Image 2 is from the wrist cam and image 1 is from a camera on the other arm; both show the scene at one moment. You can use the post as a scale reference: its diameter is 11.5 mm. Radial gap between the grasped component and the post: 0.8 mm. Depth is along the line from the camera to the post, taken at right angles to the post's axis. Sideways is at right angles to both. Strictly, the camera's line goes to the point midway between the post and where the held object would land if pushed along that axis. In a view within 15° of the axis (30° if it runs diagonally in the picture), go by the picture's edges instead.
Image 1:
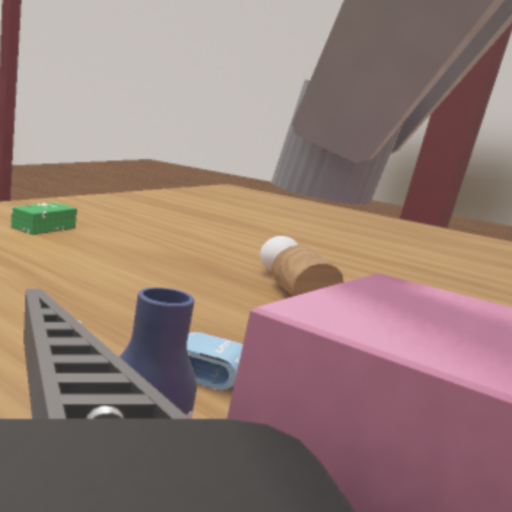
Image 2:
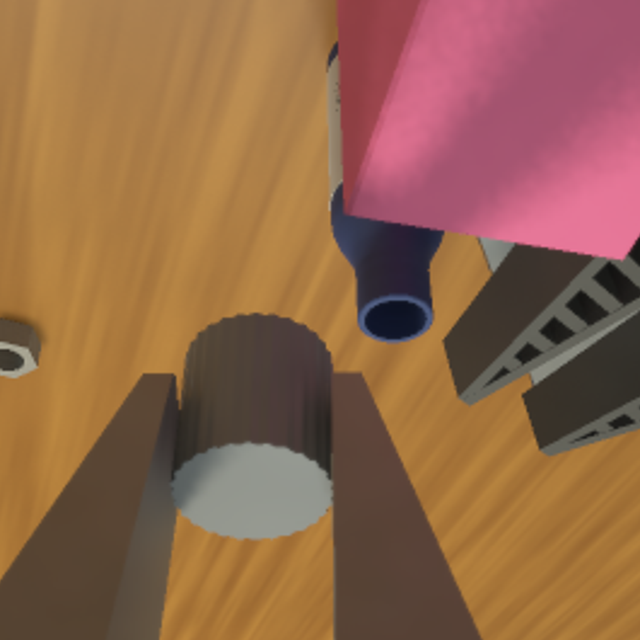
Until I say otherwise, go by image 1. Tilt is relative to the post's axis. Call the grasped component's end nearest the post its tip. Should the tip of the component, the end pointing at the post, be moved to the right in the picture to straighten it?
Yes
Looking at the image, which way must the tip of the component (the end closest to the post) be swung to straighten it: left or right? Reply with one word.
right
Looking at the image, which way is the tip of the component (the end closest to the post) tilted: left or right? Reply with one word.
left
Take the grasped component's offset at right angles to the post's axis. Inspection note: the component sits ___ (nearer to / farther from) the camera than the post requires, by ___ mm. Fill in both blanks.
Farther from, 12 mm
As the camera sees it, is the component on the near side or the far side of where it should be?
the far side
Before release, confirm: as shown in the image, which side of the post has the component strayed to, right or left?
Right
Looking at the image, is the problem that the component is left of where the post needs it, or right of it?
It's right of it.
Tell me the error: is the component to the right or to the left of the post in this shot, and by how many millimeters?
To the right, 24 millimeters
